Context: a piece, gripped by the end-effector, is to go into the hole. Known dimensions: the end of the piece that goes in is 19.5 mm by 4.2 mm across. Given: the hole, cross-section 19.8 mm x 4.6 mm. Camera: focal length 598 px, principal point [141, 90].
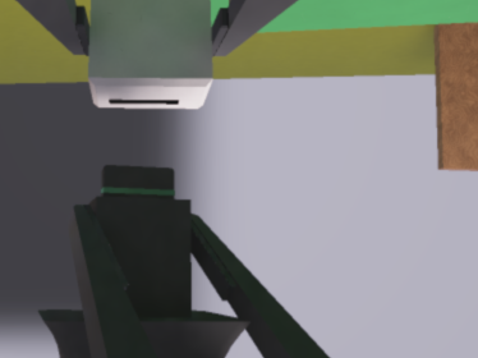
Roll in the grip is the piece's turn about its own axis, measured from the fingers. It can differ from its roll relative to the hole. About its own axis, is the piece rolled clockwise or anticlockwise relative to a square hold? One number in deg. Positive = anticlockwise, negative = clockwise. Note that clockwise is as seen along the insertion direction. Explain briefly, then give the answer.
Across its tip, its midline runs from [104, 165] to [171, 169]
Square in the fingers, that would run from [107, 164] to [167, 170]
So it's rolled about 18° anticlockwise
=> 18

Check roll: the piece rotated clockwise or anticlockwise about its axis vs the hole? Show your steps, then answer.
Across its tip, its midline runs from [104, 165] to [171, 169]
Matched to the hole, that would run from [104, 167] to [172, 168]
So it's rolled about 11° clockwise
=> clockwise

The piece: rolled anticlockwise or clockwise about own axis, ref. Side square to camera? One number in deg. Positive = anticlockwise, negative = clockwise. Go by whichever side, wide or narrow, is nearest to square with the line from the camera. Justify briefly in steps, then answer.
Across its tip, its midline runs from [104, 165] to [171, 169]
Square to the camera, that would run from [104, 167] to [172, 168]
So it's rolled about 11° clockwise
=> -11

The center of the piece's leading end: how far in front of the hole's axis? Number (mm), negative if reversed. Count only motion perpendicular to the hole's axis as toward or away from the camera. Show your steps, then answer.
Tip at [138, 167], hole at [143, 101]
Gap along the axis ≈ 18.7 mm
Pushed straight in, it lands at [138, 102]
Its miss has a component of 0.1 px away from the viewer
Scale that way ≈ 1.02 px/mm
Offset = 0.1 / 1.02 = 0.1 mm
=> -0.1
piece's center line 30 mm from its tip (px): [136, 283]
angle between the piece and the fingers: 49°
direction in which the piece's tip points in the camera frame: [0.01, -0.96, 0.29]
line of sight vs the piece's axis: 80°
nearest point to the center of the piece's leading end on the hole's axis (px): [143, 167]
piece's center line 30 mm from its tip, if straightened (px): [137, 283]
